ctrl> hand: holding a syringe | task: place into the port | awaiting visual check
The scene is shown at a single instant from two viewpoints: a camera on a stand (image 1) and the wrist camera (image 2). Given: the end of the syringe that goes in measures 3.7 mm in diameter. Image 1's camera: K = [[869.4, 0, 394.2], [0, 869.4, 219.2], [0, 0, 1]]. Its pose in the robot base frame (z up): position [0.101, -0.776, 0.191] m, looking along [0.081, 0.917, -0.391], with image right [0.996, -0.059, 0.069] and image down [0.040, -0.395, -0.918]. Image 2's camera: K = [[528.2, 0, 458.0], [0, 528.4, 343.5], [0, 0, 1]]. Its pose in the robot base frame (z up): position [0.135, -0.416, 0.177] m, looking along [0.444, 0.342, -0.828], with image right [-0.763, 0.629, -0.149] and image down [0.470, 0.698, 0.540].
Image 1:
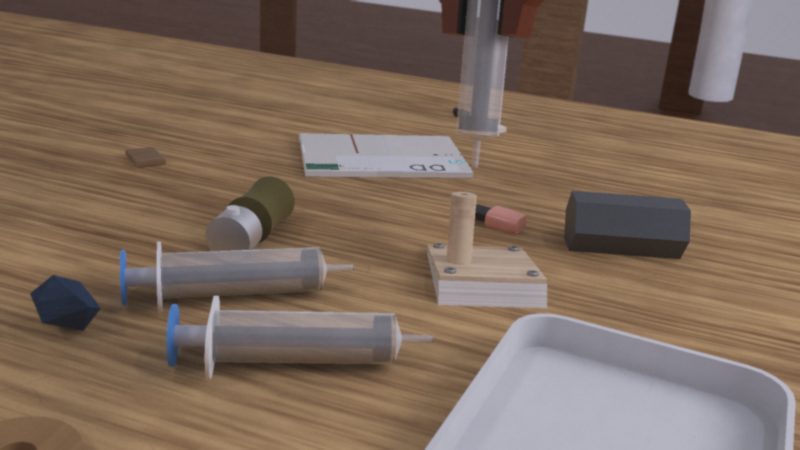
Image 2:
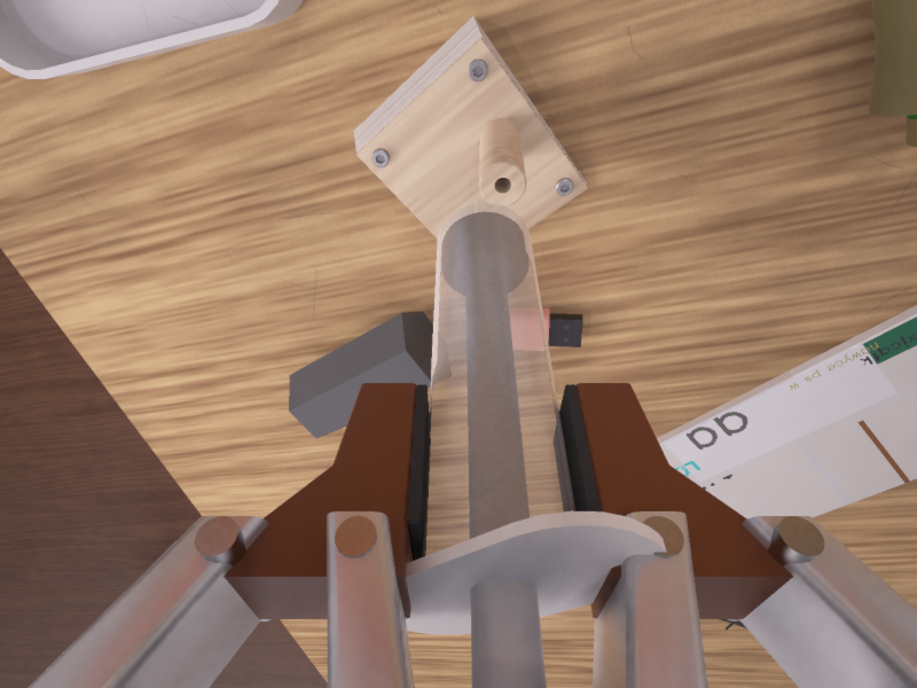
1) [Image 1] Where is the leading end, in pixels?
(474, 167)

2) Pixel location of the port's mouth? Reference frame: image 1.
(463, 194)

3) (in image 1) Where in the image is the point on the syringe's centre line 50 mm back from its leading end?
(484, 60)

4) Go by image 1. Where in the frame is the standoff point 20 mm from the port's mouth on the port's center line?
(467, 153)

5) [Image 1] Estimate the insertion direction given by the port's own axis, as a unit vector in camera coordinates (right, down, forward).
[-0.06, 0.97, 0.23]

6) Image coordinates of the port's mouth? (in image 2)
(502, 185)

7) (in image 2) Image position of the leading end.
(481, 205)

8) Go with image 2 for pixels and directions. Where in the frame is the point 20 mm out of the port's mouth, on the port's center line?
(505, 222)

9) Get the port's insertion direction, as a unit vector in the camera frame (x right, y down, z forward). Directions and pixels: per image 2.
[0.04, -0.65, 0.76]

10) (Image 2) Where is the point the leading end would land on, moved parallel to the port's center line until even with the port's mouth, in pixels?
(481, 180)

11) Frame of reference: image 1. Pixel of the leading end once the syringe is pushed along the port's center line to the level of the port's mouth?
(472, 196)

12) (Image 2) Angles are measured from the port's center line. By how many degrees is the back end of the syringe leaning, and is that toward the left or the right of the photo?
2°, toward the right.

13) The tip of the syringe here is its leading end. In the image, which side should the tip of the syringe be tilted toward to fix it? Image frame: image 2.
Right

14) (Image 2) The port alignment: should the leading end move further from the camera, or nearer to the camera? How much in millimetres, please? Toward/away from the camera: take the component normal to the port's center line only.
further, 1.6 mm

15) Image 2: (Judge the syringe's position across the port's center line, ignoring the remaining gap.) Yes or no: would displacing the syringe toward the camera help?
No

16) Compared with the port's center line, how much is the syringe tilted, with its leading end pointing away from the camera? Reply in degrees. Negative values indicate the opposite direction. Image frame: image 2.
-5

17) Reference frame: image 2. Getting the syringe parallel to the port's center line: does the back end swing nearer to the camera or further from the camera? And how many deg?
nearer, 5°

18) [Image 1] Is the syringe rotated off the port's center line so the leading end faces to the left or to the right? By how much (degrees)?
left, 1°
